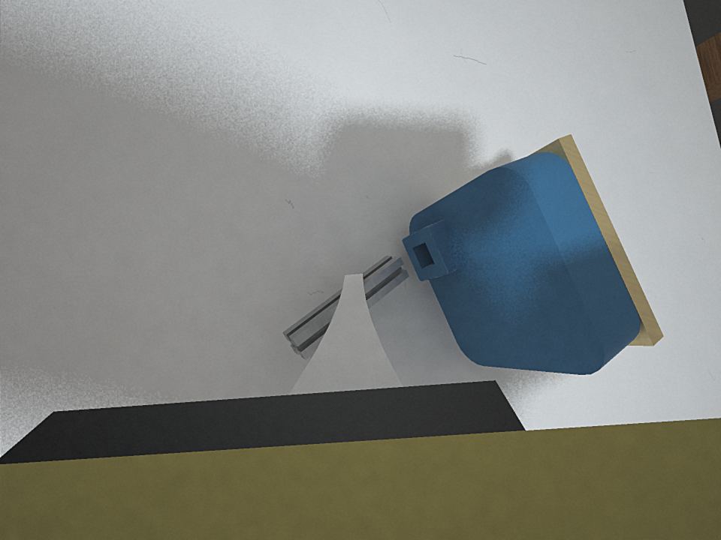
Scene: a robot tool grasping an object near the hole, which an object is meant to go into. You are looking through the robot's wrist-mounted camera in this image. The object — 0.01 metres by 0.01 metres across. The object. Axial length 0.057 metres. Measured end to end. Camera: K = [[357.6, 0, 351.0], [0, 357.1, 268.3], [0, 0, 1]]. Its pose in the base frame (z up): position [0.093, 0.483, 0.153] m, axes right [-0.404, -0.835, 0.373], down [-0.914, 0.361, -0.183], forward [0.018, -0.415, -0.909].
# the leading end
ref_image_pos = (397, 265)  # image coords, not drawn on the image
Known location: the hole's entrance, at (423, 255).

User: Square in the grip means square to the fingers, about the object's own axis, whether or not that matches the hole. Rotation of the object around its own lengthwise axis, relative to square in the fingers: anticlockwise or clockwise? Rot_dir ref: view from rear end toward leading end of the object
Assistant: anticlockwise

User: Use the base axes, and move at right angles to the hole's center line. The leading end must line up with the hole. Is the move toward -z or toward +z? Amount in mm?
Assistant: +z, 3.1 mm

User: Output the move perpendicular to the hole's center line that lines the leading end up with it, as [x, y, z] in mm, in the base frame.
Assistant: [-0.6, 0.0, 3.1]

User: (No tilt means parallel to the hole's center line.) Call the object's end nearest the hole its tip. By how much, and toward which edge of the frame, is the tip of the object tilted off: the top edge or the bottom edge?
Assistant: 11° toward the top edge

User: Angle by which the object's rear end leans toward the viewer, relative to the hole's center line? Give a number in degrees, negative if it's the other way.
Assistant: 0

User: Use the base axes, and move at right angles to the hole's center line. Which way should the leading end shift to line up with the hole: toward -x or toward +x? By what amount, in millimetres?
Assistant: -x, 0.6 mm

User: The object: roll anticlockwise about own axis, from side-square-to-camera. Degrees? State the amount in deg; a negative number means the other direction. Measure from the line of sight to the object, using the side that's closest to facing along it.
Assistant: -27

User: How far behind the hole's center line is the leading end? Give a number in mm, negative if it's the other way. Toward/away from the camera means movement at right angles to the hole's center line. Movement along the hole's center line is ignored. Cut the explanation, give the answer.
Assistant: 3.1

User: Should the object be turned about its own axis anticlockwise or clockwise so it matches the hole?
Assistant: anticlockwise

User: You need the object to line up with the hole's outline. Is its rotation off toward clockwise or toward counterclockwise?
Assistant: It's off toward clockwise.
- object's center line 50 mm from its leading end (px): (308, 334)
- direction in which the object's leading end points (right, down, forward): [0.74, -0.53, 0.42]
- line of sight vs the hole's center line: 54°

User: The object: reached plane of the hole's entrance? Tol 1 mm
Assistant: no
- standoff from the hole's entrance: 12.5 mm
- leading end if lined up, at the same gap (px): (401, 265)
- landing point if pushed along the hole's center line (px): (418, 256)
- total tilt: 11°
